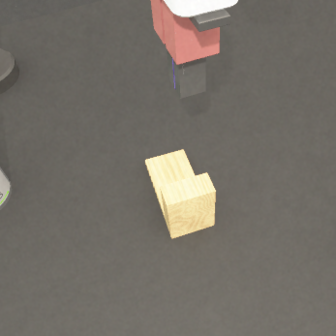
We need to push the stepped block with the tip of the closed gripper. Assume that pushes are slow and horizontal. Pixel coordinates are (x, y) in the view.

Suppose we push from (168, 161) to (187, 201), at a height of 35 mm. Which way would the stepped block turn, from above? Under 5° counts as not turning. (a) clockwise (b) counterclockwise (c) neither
c
